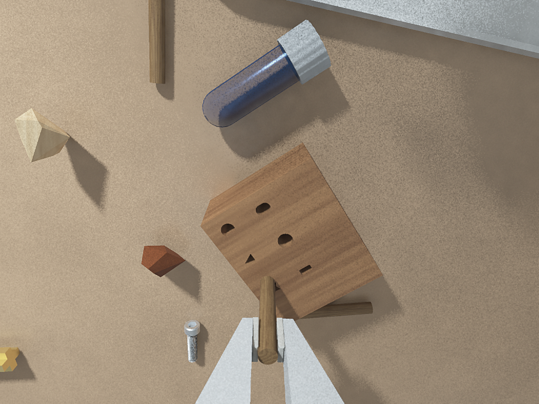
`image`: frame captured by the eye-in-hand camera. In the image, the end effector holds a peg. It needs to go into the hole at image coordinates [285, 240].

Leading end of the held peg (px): [267, 282]
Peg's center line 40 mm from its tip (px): [267, 342]
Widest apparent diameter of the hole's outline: 16 px
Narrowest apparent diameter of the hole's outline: 14 px
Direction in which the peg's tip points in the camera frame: [0.00, -0.32, 0.95]
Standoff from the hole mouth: 2.5 mm
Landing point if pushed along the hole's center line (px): [267, 279]
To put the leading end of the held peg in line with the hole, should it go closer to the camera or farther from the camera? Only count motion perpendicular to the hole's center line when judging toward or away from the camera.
Closer
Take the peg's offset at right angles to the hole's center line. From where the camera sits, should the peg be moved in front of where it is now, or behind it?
in front
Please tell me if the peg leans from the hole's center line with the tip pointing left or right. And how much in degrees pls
Right, 0.6°
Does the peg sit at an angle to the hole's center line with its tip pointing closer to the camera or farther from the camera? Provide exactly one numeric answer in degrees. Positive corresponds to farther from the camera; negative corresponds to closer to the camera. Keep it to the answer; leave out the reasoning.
+2.7
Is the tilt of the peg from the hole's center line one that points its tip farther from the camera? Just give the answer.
Yes
